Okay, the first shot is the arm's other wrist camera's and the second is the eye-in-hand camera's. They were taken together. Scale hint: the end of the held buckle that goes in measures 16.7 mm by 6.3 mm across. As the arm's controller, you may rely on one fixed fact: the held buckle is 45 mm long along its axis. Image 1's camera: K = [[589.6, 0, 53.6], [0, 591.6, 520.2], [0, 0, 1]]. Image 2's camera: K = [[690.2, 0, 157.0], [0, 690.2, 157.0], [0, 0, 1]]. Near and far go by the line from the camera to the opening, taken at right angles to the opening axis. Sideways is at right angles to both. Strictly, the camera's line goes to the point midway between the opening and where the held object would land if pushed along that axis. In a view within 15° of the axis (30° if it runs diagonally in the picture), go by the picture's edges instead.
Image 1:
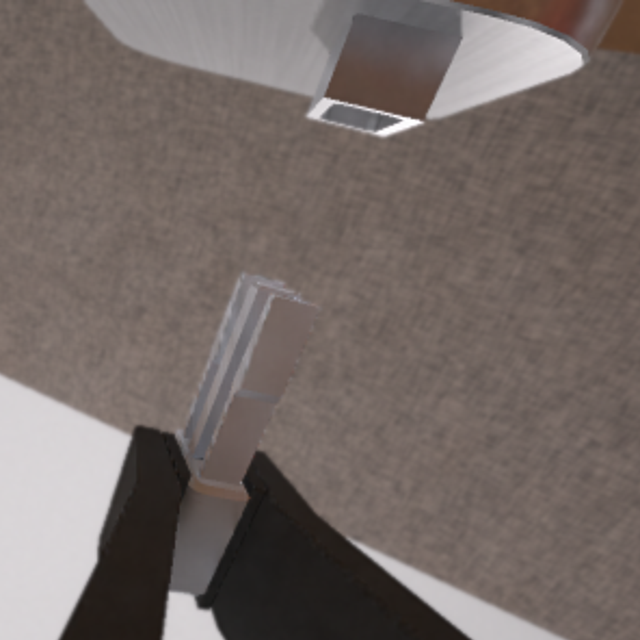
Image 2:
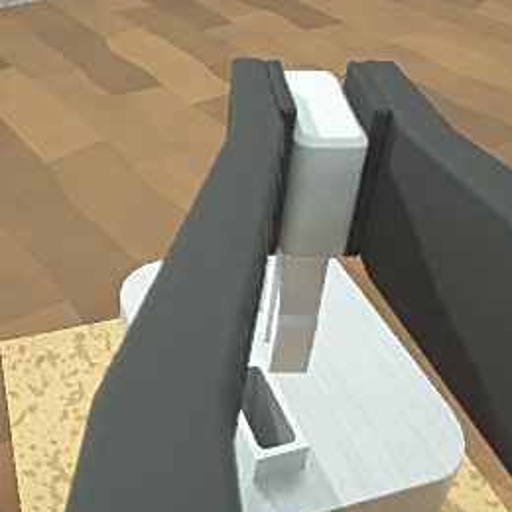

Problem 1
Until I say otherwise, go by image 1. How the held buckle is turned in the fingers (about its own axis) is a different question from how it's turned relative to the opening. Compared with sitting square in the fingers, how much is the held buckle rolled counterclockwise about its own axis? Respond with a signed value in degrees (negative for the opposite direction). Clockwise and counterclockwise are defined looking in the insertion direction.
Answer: 0.0
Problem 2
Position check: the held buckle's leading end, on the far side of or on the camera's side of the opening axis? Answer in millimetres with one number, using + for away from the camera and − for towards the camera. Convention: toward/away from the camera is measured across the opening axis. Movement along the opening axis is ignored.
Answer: -1.8
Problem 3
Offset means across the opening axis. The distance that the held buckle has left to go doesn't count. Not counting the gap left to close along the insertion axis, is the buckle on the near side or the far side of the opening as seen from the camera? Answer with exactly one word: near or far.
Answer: near
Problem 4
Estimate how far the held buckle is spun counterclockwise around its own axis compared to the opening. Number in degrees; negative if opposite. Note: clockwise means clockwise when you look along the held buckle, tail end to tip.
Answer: -16.1
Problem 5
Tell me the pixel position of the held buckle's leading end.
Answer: [278, 288]
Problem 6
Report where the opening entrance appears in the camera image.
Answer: [357, 119]
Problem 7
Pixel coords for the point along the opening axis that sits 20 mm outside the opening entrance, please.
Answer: [283, 294]
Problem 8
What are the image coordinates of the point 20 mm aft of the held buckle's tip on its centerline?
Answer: [222, 425]
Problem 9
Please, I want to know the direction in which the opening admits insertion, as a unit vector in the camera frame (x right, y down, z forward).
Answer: [0.22, -0.82, -0.53]
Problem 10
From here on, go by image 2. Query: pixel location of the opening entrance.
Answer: [259, 405]
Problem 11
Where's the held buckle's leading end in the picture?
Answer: [280, 337]
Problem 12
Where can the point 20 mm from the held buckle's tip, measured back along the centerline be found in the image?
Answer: [295, 246]
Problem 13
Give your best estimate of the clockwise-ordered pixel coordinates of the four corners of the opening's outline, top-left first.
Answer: [223, 372], [258, 364], [299, 441], [260, 451]
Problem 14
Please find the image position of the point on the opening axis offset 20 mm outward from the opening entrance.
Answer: [270, 328]
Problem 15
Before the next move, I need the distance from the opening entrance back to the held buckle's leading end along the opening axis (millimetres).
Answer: 19.2
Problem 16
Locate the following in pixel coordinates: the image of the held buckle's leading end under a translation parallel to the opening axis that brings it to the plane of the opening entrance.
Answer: [269, 411]
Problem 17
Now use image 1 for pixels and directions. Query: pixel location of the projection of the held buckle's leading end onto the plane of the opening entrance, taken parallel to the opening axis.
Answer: [349, 115]
